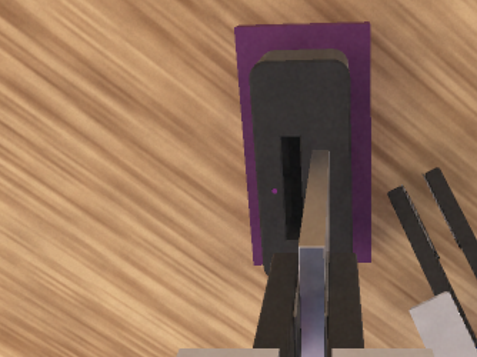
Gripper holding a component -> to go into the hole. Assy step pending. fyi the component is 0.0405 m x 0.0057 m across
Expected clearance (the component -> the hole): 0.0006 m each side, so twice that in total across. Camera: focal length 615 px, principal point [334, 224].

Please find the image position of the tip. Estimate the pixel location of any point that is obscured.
[321, 205]
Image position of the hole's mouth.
[292, 190]
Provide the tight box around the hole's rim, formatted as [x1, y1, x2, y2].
[280, 136, 304, 240]
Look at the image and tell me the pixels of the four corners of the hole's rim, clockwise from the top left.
[280, 136], [299, 136], [304, 240], [286, 240]
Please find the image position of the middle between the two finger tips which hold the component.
[315, 281]
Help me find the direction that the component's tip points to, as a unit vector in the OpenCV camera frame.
[0.00, -0.36, 0.93]
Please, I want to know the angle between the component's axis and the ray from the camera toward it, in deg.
19.5°
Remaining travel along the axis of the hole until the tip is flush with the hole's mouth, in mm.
18 mm
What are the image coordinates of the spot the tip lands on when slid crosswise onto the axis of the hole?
[289, 206]
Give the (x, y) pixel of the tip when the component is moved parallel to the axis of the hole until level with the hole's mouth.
[321, 189]
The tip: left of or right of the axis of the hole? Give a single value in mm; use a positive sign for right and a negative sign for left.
11
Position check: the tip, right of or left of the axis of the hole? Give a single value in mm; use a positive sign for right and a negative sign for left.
11
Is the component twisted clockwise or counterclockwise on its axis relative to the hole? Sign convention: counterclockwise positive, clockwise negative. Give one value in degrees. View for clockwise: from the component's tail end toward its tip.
-1.4
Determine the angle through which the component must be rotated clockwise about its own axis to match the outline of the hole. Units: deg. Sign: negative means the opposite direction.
-1.4
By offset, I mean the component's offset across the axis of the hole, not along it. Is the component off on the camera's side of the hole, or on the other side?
the camera's side
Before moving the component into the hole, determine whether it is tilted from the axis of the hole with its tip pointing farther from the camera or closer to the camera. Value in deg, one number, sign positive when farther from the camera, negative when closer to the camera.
0.6
